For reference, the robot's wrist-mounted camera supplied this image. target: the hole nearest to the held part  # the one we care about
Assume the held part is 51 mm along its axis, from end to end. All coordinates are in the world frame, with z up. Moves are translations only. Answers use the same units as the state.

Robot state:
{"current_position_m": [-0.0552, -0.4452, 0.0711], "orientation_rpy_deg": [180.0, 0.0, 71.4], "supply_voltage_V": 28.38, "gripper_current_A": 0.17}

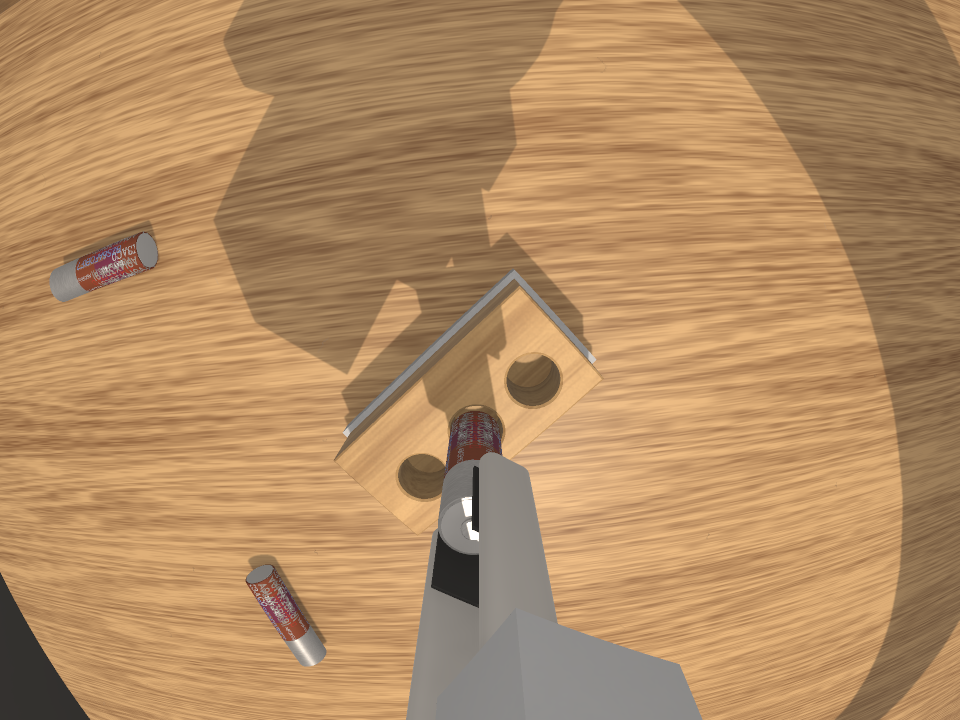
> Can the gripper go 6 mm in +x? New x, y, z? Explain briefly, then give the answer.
Now at [-0.0552, -0.4452, 0.0711]
Move by [0.0060, 0.0000, 0.0000]
x: -0.0552 + 0.0060 = -0.0492
y: -0.4452 + 0.0000 = -0.4452
z: 0.0711 + 0.0000 = 0.0711
=> [-0.0492, -0.4452, 0.0711]
